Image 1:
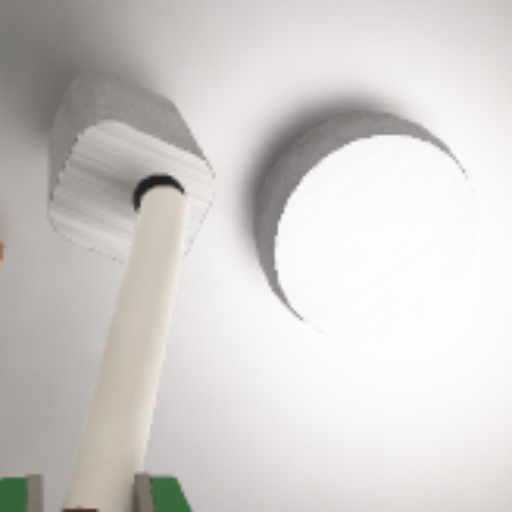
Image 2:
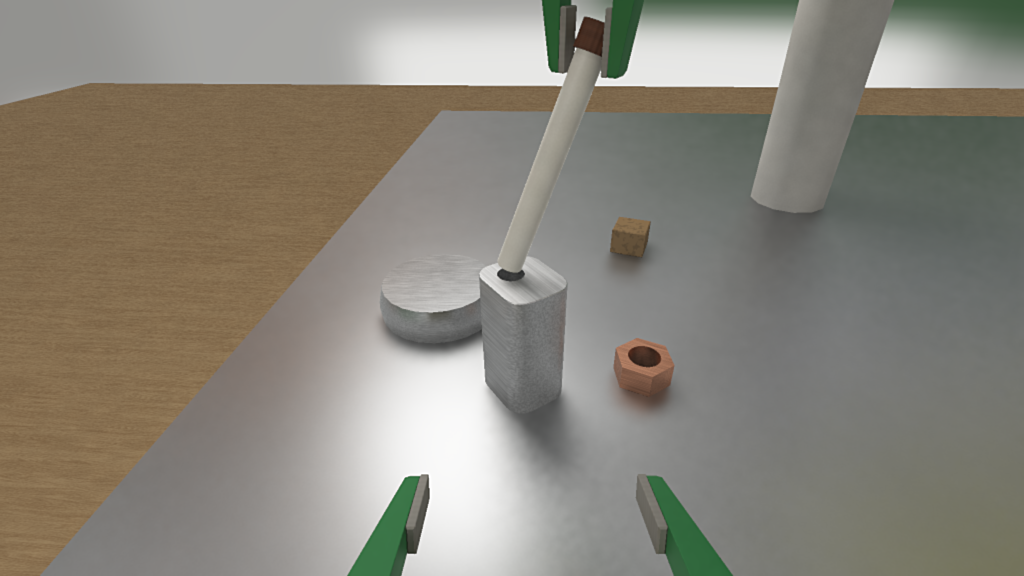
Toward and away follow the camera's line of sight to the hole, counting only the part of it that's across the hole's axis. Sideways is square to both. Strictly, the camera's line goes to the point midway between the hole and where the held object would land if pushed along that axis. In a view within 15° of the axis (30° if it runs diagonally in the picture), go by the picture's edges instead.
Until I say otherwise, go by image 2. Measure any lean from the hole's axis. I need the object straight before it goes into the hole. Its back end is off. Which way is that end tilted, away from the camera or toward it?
Away from the camera.
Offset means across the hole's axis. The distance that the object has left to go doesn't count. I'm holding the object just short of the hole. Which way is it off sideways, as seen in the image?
Left.
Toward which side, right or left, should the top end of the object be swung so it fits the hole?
left
